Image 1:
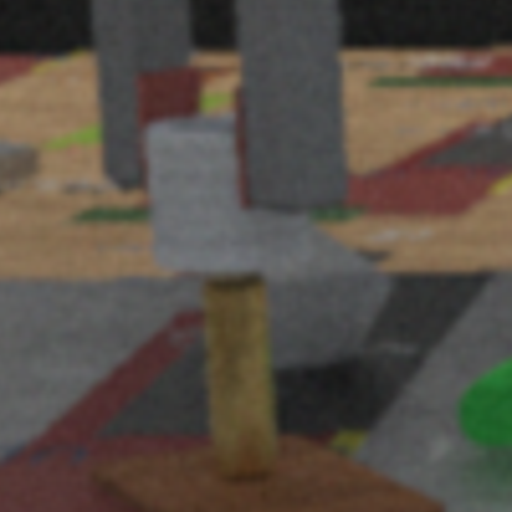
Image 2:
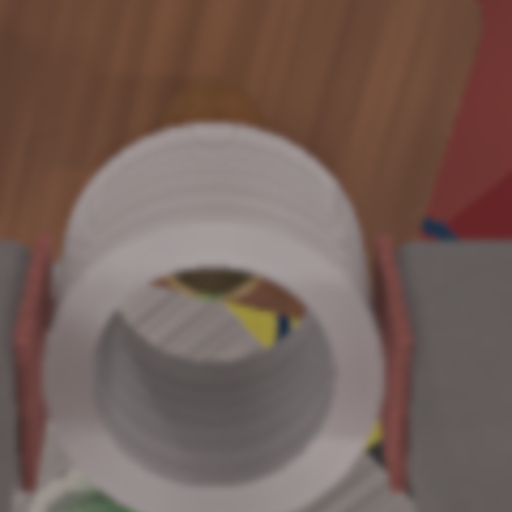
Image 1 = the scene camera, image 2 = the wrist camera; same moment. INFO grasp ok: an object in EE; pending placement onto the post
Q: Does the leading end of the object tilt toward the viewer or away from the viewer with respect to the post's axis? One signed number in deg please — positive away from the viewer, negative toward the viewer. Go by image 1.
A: 0

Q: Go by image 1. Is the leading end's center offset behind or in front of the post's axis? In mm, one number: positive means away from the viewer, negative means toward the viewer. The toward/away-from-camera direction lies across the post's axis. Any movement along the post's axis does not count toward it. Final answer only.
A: 0.0

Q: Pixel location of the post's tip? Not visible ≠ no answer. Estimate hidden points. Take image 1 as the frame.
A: (233, 276)

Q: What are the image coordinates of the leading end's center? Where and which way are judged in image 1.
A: (232, 259)

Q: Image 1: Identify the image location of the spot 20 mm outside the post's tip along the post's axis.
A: (225, 146)

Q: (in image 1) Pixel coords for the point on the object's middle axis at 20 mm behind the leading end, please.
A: (224, 129)

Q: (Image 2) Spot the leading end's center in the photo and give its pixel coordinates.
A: (213, 264)

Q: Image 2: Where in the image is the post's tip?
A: (213, 250)

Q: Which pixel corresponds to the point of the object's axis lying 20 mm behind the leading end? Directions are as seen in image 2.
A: (213, 375)

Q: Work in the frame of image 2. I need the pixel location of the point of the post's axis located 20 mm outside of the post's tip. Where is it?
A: (214, 357)

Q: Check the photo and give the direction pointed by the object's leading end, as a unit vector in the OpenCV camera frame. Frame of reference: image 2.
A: [0.00, -0.37, 0.93]

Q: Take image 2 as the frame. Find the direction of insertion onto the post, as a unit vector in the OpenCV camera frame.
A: [0.00, -0.37, 0.93]

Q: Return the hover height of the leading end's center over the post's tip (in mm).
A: 2.7 mm

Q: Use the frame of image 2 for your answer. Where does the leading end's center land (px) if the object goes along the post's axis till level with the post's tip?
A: (213, 251)

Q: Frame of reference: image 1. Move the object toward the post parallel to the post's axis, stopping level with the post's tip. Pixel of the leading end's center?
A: (234, 276)

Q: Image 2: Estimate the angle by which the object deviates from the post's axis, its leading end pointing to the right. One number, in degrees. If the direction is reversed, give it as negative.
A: 0

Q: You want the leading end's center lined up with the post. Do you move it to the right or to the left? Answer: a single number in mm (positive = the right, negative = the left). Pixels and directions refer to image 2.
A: 0.0
